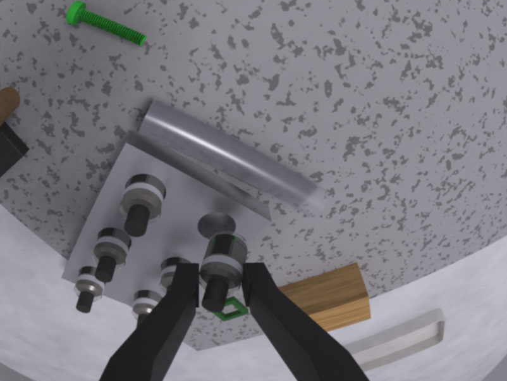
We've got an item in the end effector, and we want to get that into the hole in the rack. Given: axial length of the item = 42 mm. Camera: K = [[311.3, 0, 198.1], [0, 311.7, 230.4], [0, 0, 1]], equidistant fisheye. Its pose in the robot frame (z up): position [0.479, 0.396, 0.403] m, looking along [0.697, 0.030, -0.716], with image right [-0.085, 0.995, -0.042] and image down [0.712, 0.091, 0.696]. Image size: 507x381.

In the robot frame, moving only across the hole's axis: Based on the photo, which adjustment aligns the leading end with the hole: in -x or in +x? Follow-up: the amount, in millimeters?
2.8 mm +x
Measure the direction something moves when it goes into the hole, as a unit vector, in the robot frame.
[0.00, 0.00, -1.00]
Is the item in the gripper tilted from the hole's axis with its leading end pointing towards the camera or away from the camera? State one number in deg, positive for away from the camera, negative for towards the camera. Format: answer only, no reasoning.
1.0
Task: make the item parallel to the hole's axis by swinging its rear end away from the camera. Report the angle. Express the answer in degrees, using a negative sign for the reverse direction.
1.0
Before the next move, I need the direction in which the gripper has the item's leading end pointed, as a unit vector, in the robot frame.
[-0.02, 0.21, -0.98]
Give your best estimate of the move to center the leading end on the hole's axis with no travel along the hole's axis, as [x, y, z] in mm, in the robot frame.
[2.8, -6.6, 0.0]
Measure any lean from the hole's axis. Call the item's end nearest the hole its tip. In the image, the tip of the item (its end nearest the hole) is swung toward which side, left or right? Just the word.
right
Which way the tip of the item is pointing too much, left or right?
It points too much to the right.
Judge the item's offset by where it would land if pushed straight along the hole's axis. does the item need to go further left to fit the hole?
yes
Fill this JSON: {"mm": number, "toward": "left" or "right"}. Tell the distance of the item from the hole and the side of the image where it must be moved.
{"mm": 7.0, "toward": "left"}
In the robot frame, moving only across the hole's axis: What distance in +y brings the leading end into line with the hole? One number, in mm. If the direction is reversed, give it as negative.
-6.6
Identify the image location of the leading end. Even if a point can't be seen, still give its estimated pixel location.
(229, 242)
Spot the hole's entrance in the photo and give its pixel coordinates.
(216, 226)
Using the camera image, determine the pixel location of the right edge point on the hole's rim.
(235, 226)
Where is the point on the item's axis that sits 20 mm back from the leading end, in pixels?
(222, 270)
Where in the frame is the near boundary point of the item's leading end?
(229, 231)
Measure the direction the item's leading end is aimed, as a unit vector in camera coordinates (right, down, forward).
[0.25, -0.67, 0.70]
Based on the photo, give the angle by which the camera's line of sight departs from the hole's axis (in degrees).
43.4
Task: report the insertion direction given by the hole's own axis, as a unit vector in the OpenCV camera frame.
[0.04, -0.70, 0.72]
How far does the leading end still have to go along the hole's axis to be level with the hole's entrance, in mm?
14.6 mm
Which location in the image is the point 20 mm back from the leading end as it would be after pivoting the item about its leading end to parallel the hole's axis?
(230, 271)
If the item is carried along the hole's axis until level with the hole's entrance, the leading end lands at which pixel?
(228, 224)
